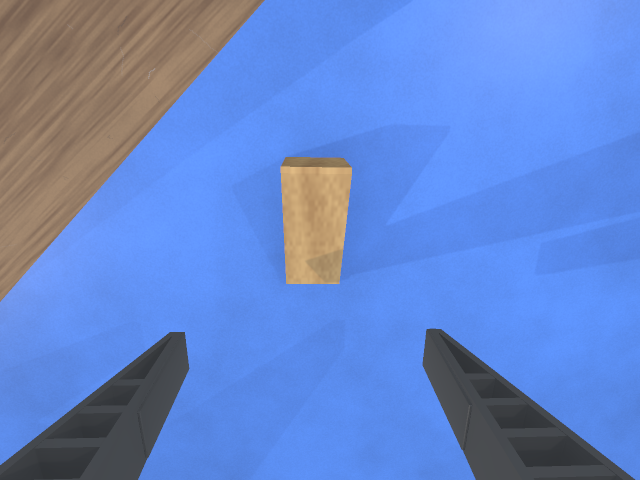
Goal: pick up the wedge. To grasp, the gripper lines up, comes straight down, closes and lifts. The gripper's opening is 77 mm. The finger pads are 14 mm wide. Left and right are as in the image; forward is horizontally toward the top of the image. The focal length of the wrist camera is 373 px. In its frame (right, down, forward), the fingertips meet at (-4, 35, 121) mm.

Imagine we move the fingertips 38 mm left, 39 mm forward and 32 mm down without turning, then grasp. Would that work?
No

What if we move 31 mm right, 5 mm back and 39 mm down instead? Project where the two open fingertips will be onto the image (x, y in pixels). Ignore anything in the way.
(289, 304) and (466, 302)

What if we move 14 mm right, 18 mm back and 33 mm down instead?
(249, 339) and (429, 336)

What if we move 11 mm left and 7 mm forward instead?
(150, 333) and (392, 330)
